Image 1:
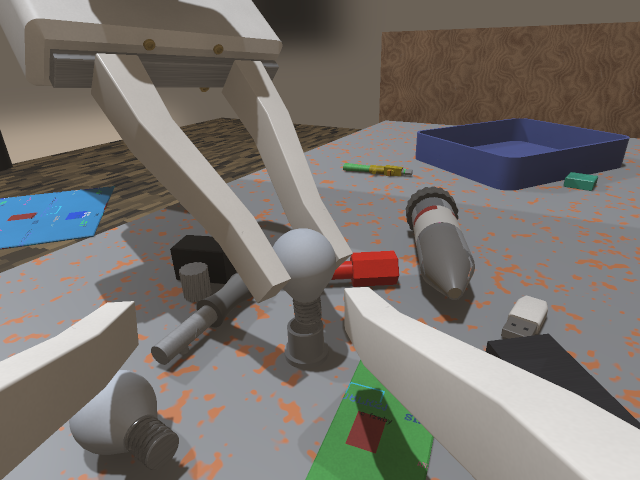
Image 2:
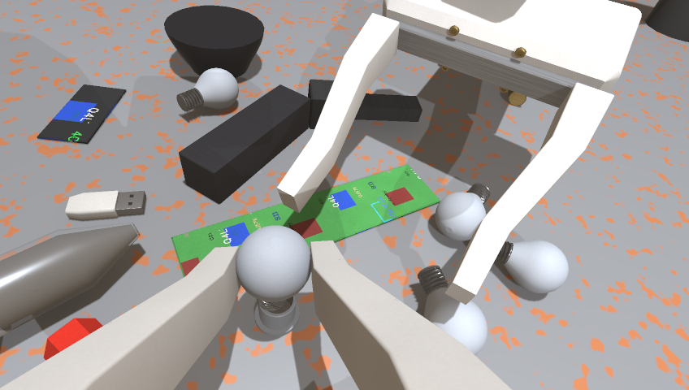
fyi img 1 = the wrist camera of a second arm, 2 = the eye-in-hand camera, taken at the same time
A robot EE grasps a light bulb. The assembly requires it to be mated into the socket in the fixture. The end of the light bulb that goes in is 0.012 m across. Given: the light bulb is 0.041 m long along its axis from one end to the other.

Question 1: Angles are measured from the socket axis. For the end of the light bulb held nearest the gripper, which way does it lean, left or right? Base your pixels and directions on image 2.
right
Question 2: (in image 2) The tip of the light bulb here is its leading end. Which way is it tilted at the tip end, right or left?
left
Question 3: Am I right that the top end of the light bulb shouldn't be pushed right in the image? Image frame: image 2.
Yes
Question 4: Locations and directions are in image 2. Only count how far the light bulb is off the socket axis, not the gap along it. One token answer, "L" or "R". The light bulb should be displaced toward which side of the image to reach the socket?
R
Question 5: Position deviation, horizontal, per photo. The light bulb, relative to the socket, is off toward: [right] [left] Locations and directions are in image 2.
Left
